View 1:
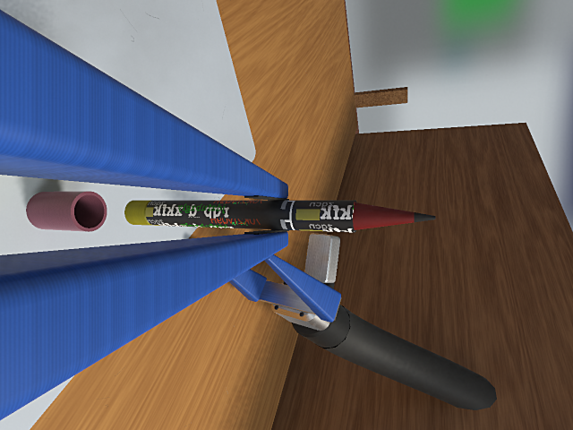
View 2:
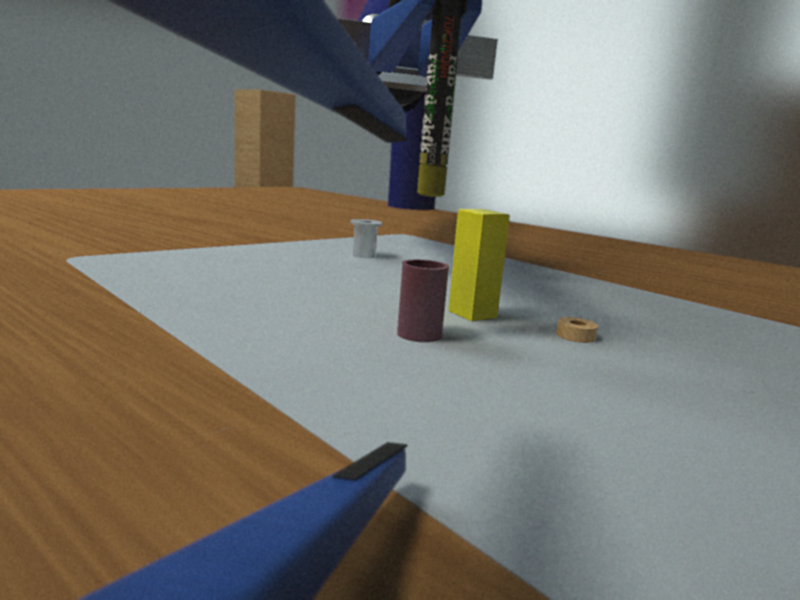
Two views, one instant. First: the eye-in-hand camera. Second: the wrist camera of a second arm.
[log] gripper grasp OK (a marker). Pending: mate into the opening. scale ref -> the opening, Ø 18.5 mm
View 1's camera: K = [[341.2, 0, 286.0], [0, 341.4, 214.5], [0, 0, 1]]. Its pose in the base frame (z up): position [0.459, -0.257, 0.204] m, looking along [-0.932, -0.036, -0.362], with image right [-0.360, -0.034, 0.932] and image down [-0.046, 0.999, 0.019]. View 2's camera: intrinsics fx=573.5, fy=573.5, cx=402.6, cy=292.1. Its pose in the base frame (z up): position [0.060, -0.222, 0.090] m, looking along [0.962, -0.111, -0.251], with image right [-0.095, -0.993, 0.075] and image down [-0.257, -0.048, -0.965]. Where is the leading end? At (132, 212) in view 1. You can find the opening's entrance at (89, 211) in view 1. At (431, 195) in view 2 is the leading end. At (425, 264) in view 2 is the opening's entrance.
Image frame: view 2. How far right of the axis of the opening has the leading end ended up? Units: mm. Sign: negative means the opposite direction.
-0.2
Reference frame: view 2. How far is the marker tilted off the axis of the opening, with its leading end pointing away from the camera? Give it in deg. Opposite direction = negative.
0
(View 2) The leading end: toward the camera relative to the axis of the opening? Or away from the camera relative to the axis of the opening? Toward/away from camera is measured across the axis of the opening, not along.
Away
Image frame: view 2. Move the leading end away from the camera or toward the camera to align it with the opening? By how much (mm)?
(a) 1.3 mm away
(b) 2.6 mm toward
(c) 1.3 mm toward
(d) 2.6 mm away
c
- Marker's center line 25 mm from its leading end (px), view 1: (172, 213)
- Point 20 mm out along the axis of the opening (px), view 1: (117, 212)
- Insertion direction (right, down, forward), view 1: [-0.93, -0.02, 0.36]
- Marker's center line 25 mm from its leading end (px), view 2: (435, 139)
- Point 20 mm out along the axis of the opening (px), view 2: (429, 221)
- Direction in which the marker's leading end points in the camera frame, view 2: [-0.08, 0.97, 0.25]
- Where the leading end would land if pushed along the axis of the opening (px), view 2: (425, 263)
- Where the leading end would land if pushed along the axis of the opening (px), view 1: (87, 211)
